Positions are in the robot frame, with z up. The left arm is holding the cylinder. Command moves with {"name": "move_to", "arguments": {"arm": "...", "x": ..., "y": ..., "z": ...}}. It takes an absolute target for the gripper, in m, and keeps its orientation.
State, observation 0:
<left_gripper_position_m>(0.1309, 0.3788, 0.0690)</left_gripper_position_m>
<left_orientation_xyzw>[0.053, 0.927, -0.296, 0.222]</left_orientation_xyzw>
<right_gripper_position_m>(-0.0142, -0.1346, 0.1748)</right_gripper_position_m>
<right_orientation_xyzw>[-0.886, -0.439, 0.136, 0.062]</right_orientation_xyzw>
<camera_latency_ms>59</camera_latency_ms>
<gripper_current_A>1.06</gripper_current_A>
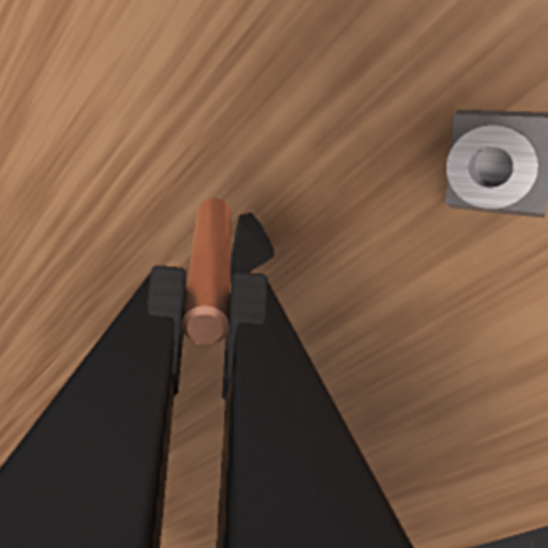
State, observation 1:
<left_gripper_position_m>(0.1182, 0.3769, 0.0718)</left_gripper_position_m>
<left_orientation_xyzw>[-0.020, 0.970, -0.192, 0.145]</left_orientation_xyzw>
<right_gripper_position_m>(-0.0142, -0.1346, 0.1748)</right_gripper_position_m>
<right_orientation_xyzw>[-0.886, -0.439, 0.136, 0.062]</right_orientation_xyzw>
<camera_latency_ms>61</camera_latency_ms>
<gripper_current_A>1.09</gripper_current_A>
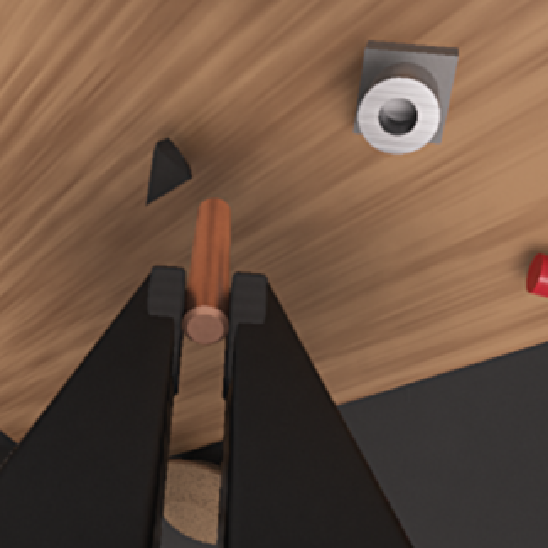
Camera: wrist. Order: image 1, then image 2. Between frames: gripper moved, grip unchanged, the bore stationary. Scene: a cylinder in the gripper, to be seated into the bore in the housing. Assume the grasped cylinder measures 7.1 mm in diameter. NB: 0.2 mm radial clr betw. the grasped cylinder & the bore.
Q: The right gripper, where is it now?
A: (-0.0142, -0.1346, 0.1748)
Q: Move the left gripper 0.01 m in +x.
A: {"name": "move_to", "arguments": {"arm": "left", "x": 0.1282, "y": 0.3769, "z": 0.0718}}
